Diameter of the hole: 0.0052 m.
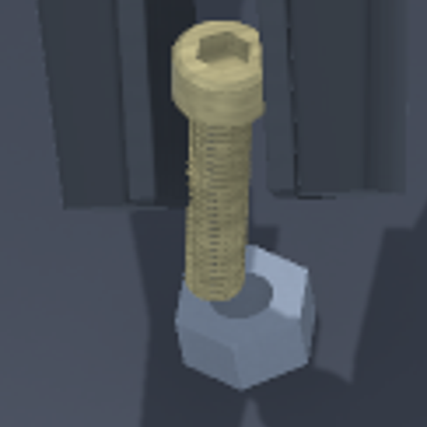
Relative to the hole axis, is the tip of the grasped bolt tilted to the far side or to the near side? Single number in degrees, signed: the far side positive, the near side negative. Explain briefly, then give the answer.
If it were straight, the grasped bolt would be seen about 46° from end-on
It's seen about 43° from end-on
Its upper end leans 46 - 43 = 3° to the near side, so its tip points to the far side
Answer: 3
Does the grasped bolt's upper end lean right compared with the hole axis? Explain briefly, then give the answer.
Tip at (214, 280)
20 mm back along its center line: (221, 103)
If it were straight, that would be at (175, 98)
The difference has a component of 44.2 px right
At about 13.01 px/mm, that's 44.2 / 13.01 = 3.4 mm
Its upper end leans asin(3.4 / 20) = 10° that way, so its tip points left
Answer: Yes
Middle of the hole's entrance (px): (241, 295)
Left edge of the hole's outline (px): (210, 302)
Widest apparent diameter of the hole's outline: 64 px
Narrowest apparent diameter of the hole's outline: 45 px
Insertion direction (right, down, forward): [0.10, 0.63, 0.77]
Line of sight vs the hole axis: 45°
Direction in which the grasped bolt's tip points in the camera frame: [-0.08, 0.61, 0.79]
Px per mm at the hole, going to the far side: 8.6
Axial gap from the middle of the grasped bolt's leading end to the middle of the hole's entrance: 2.3 mm
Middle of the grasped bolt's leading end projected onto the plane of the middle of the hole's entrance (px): (218, 300)
